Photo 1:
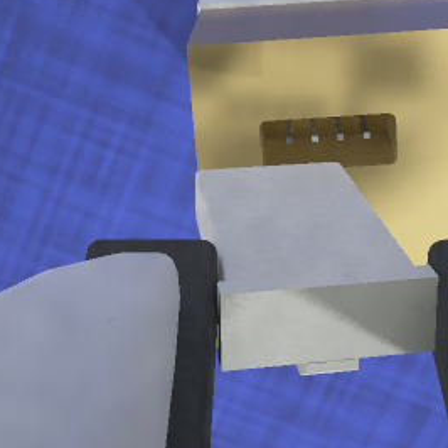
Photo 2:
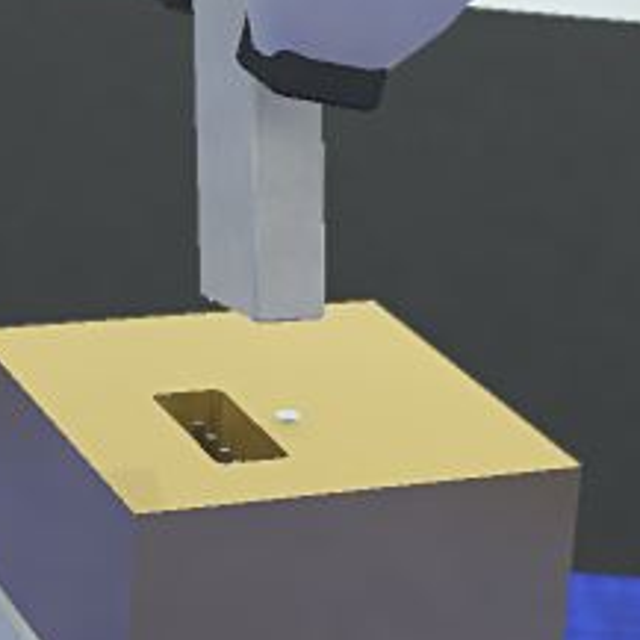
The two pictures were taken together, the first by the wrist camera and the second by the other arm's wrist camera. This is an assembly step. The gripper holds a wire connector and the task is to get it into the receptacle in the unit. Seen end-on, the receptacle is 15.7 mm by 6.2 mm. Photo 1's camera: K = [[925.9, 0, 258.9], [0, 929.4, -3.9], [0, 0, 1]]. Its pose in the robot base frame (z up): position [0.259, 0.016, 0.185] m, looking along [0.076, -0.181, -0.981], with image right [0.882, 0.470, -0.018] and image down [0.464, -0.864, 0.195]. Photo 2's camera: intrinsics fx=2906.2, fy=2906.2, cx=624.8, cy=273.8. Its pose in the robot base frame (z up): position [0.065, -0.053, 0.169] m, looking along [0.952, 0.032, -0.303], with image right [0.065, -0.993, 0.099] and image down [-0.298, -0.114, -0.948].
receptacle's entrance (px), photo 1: (328, 142)
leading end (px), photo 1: (268, 190)
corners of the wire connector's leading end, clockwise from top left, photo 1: (194, 169), (340, 160), (339, 211), (195, 221)
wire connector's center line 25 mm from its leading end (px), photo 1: (326, 312)
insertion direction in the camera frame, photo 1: [0.02, -0.20, 0.98]
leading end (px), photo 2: (261, 307)
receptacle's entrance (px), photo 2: (219, 425)
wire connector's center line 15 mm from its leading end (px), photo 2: (257, 113)
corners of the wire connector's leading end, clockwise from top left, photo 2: (199, 295), (266, 291), (327, 319), (257, 324)
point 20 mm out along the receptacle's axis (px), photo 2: (233, 187)
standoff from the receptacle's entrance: 12 mm
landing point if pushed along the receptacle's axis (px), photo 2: (252, 456)
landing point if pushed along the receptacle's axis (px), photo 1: (269, 147)
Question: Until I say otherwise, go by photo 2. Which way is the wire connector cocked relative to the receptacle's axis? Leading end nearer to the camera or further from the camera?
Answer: nearer
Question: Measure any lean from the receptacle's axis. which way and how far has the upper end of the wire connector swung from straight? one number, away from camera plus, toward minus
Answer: +10°
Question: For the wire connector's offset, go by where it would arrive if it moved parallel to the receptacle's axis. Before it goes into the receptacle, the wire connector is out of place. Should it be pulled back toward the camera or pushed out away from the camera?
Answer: Pushed out
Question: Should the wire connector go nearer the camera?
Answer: No
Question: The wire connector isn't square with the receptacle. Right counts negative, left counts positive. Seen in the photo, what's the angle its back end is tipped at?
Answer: 5°
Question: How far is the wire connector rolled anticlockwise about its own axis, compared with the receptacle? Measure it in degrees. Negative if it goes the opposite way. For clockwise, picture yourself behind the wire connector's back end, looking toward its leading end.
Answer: -4
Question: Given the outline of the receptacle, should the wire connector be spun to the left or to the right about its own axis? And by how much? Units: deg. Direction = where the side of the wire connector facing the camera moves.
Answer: right, 4°
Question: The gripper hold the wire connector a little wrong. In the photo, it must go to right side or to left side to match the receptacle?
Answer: Left side
